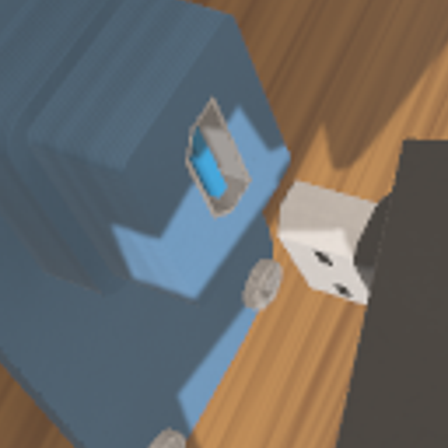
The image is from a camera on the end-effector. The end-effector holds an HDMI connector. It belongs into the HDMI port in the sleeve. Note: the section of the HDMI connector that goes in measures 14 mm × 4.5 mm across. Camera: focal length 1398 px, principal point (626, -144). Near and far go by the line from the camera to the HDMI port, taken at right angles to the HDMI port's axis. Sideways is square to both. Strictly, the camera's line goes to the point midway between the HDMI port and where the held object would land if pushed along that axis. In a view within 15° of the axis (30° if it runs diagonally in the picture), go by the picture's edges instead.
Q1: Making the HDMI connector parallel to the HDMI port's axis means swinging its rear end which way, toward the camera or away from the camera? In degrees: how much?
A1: Away, 5°
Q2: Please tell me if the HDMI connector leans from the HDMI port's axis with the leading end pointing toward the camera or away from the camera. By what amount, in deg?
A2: Away, 5°
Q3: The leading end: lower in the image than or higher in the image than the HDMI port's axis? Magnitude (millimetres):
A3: Lower, 3.7 mm
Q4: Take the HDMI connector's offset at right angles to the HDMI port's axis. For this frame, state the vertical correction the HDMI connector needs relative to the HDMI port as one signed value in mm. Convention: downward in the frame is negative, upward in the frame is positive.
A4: +3.7 mm
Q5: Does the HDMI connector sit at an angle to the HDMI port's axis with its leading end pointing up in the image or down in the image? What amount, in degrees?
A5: Down, 2°
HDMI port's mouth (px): (216, 165)
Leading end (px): (304, 239)
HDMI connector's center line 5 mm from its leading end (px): (352, 254)
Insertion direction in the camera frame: [-0.94, -0.24, 0.25]
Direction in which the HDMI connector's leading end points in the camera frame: [-0.93, -0.17, 0.32]
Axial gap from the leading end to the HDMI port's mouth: 11.8 mm
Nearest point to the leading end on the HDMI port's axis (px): (326, 202)
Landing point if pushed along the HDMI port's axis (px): (192, 201)
